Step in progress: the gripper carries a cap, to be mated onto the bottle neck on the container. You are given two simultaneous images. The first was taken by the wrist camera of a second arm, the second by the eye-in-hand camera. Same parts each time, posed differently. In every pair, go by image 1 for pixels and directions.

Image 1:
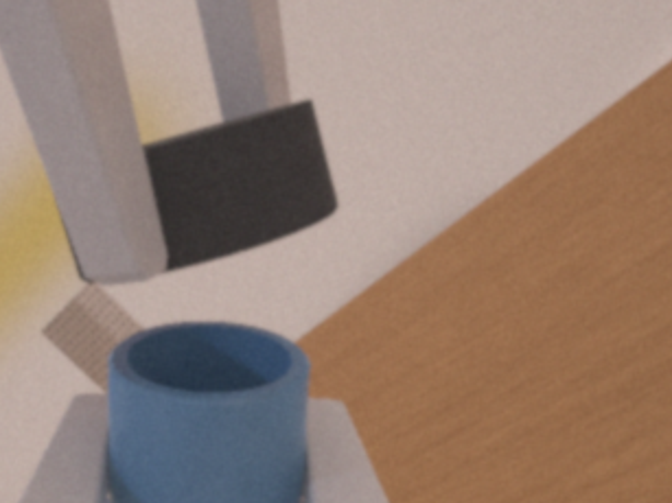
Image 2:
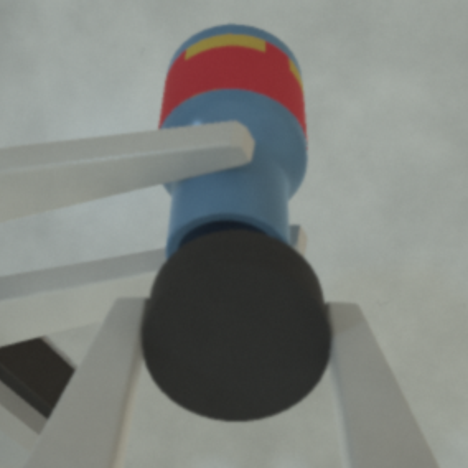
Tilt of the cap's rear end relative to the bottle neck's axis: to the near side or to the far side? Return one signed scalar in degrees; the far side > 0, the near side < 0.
9.4

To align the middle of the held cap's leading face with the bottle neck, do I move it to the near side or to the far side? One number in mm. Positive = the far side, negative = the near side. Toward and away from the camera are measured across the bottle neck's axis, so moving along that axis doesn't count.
-2.1

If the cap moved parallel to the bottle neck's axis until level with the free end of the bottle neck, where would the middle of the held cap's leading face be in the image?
[206, 349]

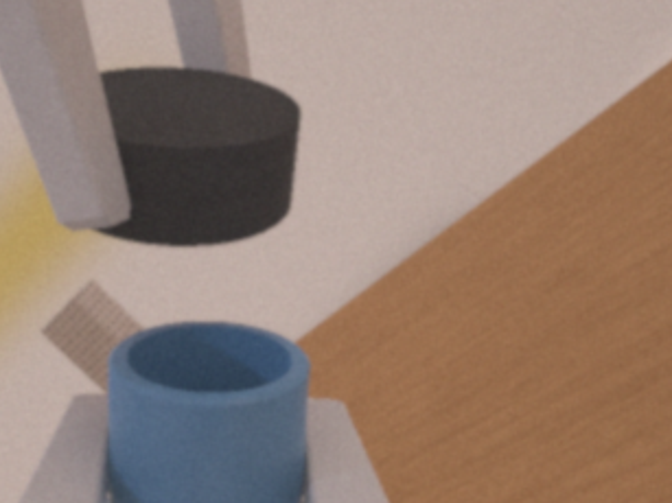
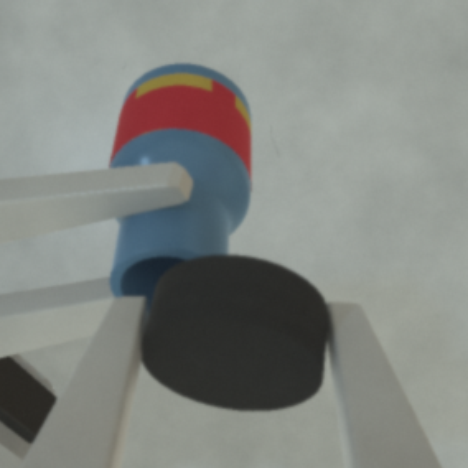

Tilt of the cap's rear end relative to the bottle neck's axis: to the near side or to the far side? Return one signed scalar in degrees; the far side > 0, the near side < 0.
-8.9

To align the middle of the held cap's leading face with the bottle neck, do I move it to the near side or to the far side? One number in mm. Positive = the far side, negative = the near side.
-17.1

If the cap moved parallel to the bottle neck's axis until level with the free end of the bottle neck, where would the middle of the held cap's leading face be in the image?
[172, 300]

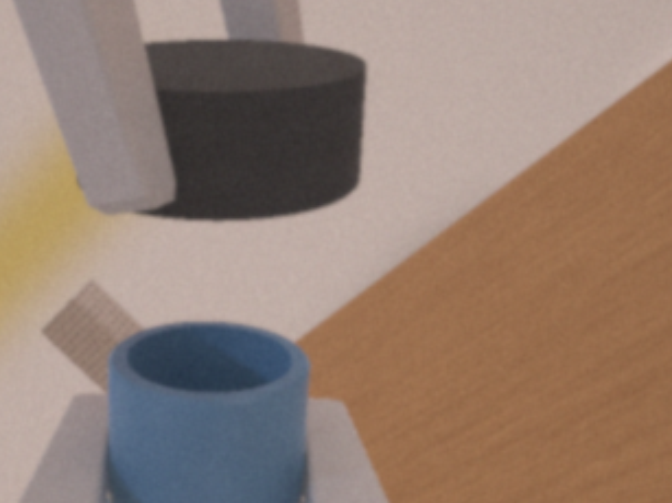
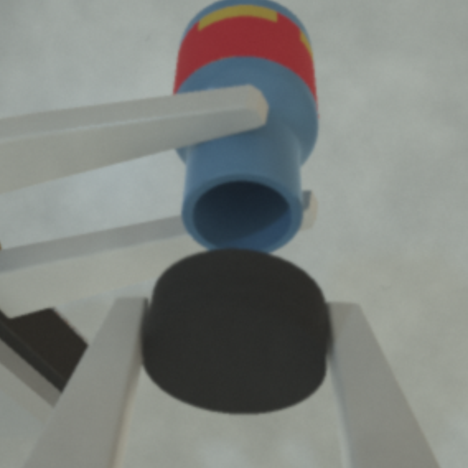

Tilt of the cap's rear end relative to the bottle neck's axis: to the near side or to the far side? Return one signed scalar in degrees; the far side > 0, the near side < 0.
-2.8

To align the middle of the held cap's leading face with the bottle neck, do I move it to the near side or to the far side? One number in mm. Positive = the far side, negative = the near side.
0.5

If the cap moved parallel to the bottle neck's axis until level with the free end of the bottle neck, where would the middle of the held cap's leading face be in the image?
[213, 358]
